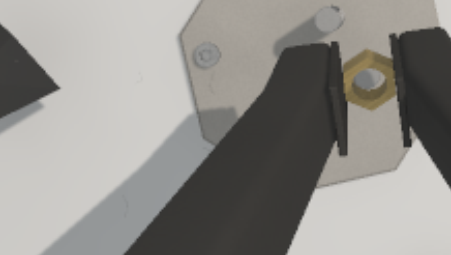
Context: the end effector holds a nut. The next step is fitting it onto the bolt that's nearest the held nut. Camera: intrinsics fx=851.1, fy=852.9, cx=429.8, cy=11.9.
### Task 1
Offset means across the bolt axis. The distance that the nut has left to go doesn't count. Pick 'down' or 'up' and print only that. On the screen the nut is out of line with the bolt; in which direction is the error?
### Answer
up
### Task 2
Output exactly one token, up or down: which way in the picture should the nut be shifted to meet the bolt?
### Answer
down
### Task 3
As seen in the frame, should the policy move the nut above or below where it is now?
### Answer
Below
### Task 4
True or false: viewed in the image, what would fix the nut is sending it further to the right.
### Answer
False
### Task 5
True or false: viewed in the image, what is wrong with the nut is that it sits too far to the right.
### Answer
True
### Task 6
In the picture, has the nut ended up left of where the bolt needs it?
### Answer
No
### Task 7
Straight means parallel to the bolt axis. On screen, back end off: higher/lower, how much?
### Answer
Lower, 18°
